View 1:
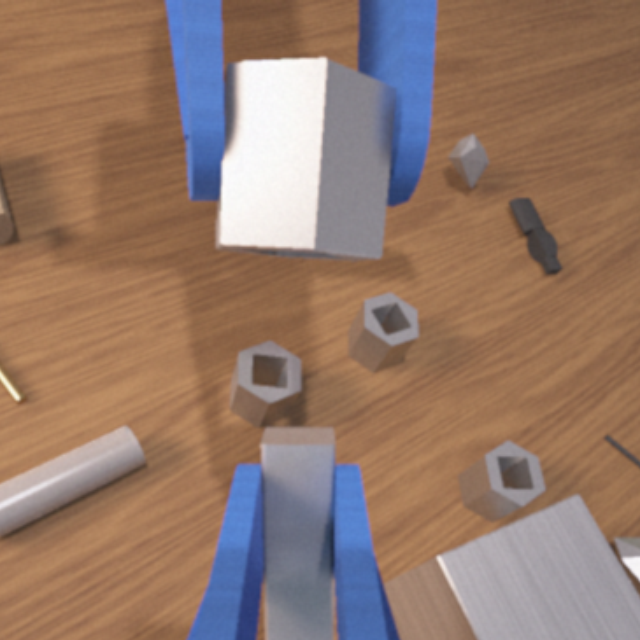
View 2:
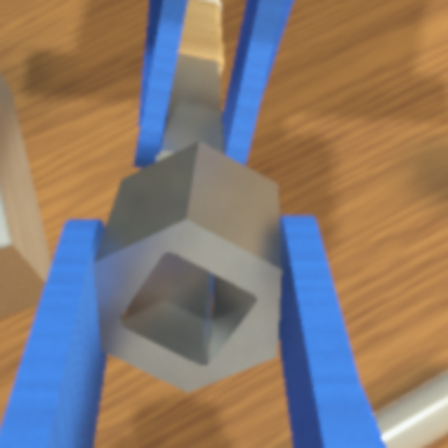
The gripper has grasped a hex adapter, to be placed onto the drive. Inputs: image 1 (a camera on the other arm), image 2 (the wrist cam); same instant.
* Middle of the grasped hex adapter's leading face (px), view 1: (295, 254)
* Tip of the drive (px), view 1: (298, 435)
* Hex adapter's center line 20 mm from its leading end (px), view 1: (304, 108)
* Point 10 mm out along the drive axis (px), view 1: (298, 380)
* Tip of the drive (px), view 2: (186, 186)
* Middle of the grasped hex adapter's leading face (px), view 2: (199, 220)
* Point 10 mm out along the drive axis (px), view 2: (185, 213)
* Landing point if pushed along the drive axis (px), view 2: (199, 133)
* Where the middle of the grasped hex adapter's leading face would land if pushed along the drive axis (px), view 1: (296, 452)
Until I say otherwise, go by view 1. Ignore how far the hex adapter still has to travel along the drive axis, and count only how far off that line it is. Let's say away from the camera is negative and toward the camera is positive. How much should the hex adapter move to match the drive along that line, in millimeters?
-11.2 mm
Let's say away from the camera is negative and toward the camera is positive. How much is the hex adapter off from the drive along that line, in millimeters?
+11.2 mm
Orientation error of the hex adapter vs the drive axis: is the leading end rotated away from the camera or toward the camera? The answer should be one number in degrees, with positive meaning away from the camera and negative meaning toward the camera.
0
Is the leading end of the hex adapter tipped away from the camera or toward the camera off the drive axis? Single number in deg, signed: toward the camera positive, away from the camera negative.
0
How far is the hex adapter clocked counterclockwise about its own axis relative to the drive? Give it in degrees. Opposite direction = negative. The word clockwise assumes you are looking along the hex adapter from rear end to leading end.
-18
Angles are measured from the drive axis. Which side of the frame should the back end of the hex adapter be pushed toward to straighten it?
Left
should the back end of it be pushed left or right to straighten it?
left
